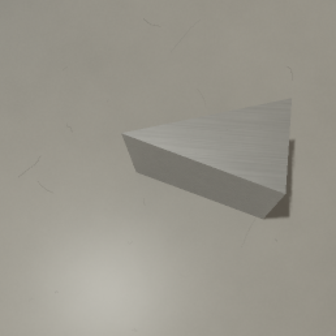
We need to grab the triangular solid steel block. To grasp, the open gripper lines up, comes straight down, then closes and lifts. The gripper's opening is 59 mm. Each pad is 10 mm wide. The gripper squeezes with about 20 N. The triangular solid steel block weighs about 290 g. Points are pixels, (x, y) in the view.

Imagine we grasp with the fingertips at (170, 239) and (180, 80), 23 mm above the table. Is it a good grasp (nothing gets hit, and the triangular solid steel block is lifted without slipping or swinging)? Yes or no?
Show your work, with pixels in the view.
Way in: clear.
The fingers overlap it by 22 mm from their tips.
Width at the pads: 10 mm
Once gripped, the pads press on it about 15° from head-on.
Weight: about 290 g
Center of mass: (226, 162), 19 mm horizontally from the middle of where it's gripped
The pads can hold that.
Answer: Yes
